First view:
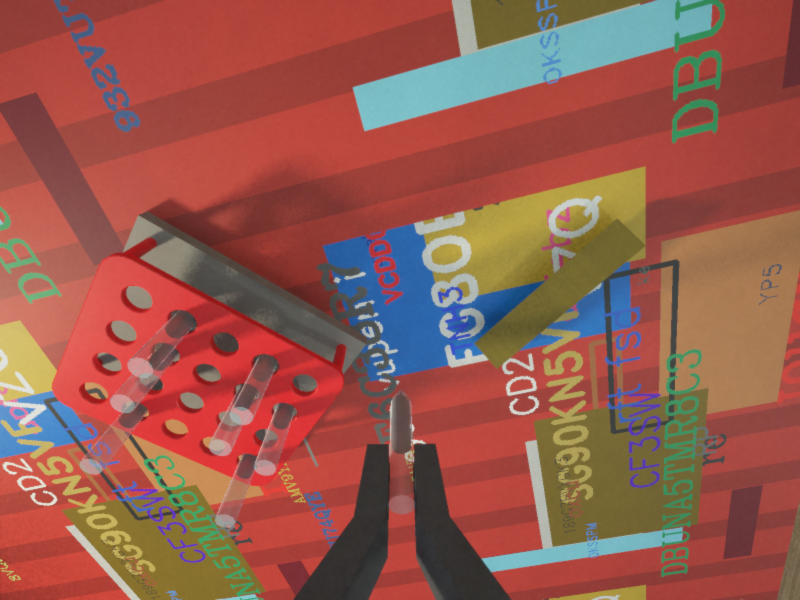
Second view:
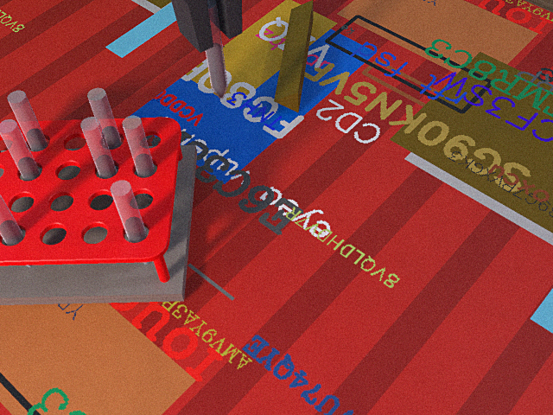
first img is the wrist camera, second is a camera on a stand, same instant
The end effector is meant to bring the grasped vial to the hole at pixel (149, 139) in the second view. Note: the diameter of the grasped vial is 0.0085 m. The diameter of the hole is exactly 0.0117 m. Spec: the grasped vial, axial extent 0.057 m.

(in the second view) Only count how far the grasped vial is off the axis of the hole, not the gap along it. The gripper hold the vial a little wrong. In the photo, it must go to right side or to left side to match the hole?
Left side

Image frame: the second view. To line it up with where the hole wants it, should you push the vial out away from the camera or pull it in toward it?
Pull in
